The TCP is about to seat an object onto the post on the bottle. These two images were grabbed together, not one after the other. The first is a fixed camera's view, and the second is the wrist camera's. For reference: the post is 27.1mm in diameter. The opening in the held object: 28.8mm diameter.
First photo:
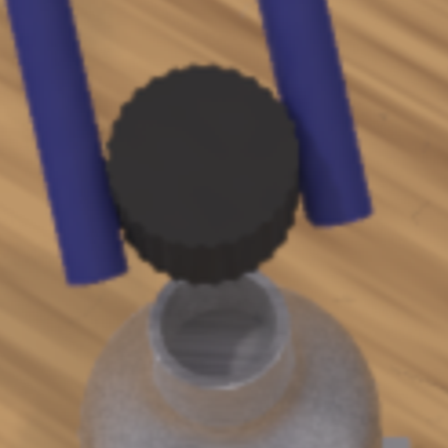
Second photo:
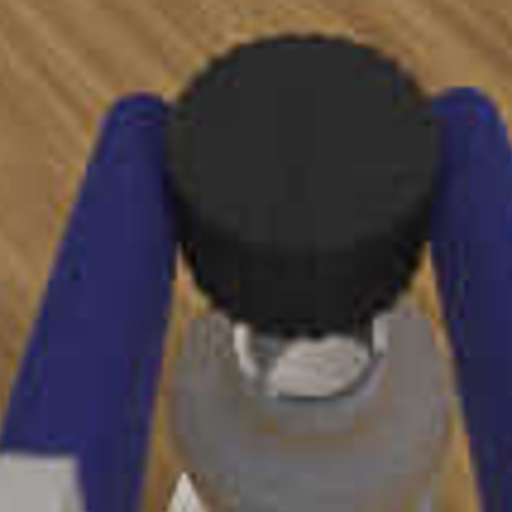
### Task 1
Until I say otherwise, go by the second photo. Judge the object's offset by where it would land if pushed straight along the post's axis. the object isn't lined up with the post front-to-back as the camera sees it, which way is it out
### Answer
forward, toward the camera

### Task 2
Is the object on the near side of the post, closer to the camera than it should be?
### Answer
Yes

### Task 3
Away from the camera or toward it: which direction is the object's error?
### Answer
Toward the camera.

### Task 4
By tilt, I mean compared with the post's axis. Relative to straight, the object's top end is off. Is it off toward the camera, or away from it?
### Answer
away

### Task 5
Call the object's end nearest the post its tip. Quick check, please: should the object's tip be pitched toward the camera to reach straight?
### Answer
No

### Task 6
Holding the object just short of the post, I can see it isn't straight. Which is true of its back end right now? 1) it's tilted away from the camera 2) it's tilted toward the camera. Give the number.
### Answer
1
